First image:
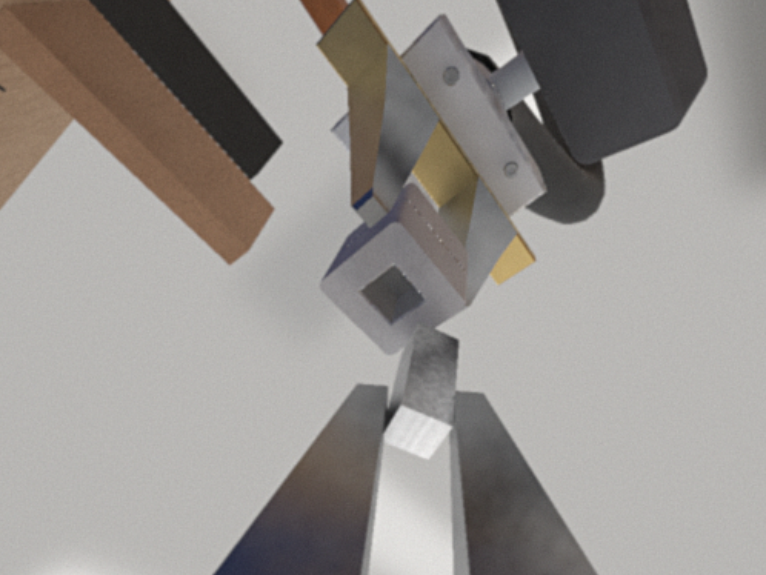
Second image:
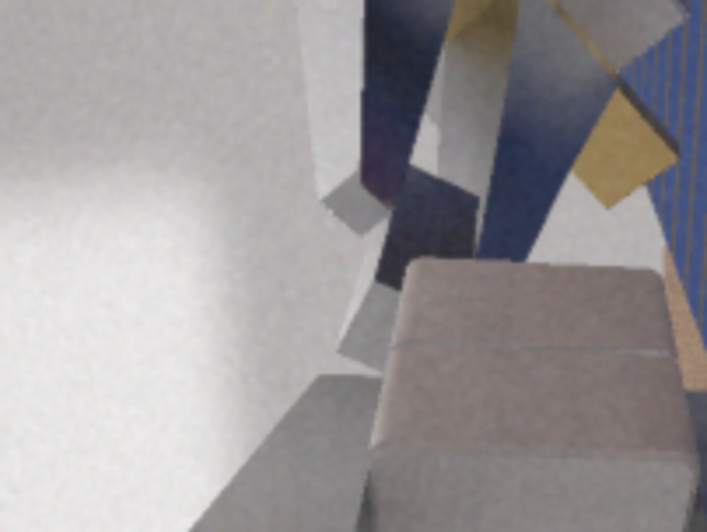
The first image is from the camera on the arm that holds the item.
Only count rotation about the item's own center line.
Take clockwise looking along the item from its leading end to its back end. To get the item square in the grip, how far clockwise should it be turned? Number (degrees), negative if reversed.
20
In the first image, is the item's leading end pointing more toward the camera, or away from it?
Away
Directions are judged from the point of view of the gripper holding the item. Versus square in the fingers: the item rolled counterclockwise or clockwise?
Clockwise
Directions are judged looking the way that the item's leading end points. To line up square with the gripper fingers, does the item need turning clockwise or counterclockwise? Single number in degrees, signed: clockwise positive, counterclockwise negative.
-20
